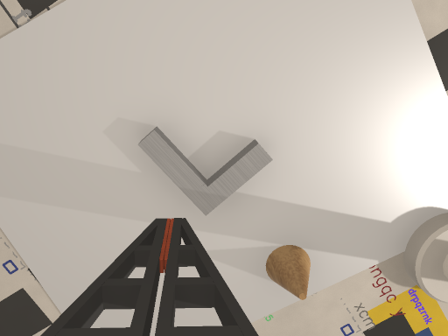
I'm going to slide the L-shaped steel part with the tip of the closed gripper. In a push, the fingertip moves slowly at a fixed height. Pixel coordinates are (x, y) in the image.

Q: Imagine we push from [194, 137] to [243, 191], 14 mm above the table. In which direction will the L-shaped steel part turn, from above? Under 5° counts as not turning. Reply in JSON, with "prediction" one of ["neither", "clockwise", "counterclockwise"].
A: {"prediction": "clockwise"}
